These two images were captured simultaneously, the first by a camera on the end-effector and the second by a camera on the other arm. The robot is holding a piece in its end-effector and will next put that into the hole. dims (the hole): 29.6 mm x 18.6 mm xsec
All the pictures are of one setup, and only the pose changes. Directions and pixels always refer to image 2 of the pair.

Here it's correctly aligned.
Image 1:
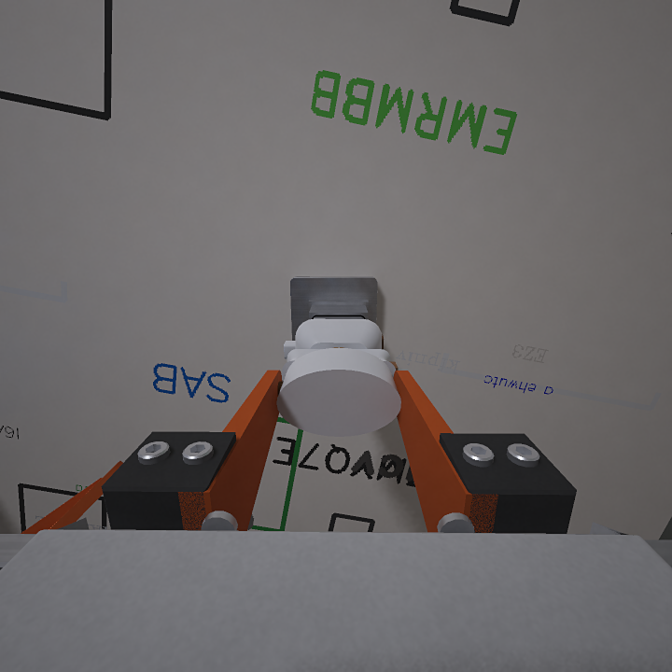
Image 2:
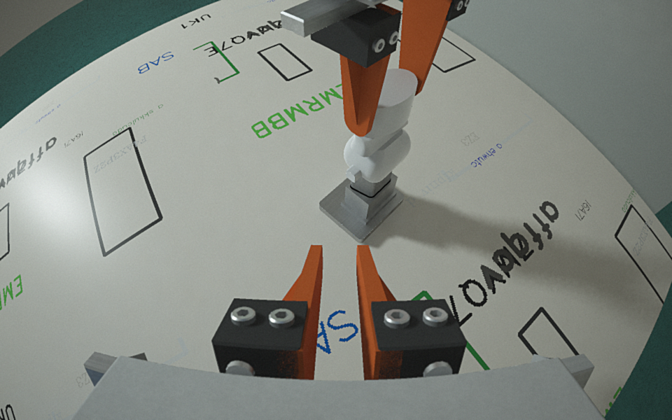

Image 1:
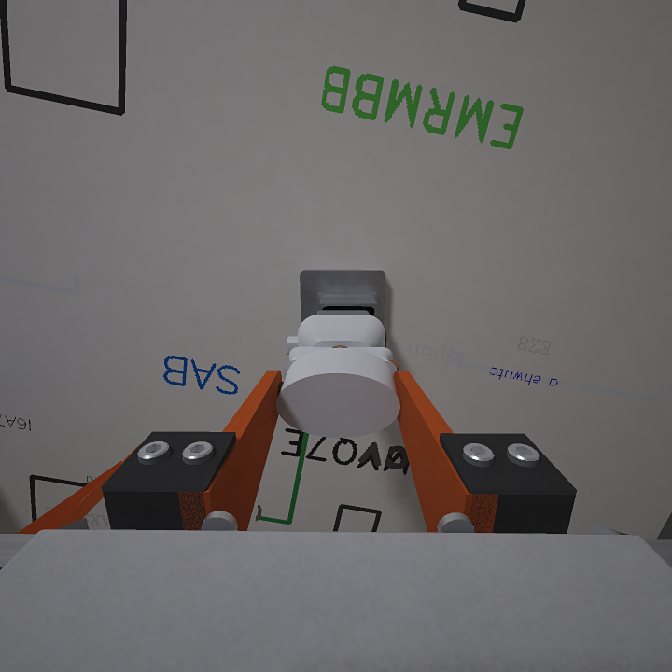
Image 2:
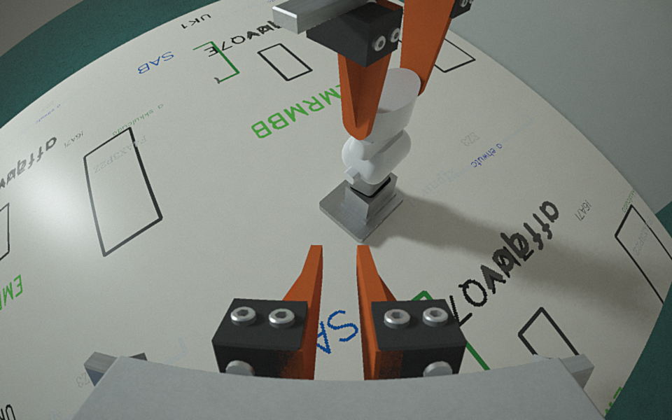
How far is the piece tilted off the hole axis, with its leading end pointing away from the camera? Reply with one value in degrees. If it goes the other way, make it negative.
3.3
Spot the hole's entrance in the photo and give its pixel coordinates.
(372, 181)
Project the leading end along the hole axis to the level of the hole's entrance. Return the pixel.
(369, 184)
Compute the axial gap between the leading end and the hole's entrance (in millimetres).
5.2 mm
